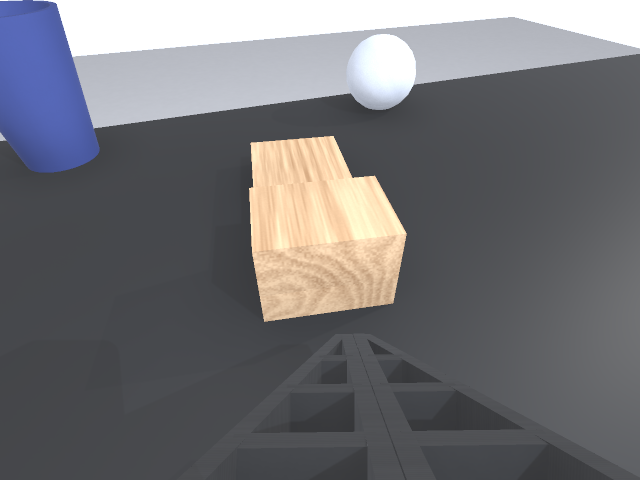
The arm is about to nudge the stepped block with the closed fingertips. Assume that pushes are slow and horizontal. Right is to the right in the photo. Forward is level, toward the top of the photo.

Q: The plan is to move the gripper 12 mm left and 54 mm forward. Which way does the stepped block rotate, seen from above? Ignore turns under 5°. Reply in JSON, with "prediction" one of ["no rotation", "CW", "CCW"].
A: {"prediction": "no rotation"}

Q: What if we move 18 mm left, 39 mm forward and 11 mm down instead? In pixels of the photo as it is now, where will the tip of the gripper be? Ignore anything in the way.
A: [299, 285]

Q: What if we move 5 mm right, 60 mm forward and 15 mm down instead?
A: [354, 257]

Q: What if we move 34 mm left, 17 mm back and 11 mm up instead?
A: [227, 392]

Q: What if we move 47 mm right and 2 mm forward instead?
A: [501, 350]

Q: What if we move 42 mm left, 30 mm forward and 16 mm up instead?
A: [226, 251]
